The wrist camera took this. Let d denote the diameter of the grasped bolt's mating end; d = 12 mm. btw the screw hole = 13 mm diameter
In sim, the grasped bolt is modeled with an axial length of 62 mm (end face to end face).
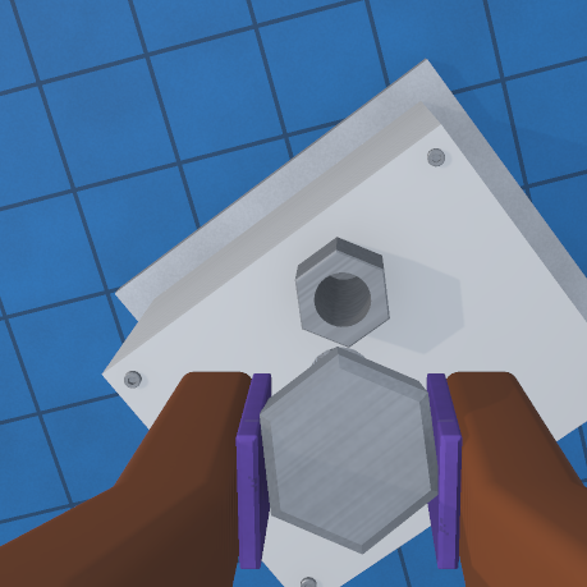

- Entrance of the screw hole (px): [342, 299]
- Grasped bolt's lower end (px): [340, 379]
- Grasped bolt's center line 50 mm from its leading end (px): [347, 433]
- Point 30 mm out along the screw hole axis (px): [341, 350]
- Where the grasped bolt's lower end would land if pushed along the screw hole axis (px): [342, 305]
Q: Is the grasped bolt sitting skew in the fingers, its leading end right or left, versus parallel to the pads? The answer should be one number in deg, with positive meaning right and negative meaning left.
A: -2
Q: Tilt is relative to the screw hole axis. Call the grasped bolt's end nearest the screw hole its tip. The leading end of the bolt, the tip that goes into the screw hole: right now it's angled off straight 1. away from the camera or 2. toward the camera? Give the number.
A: 1
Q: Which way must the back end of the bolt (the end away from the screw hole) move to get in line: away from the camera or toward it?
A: Away from the camera
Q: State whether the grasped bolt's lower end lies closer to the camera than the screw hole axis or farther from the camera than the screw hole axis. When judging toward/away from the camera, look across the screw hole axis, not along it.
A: Farther
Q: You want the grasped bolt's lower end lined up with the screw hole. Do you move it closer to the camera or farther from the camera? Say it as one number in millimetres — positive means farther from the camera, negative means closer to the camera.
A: -1.2
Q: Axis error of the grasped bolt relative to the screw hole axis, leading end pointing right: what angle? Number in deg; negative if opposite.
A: -1
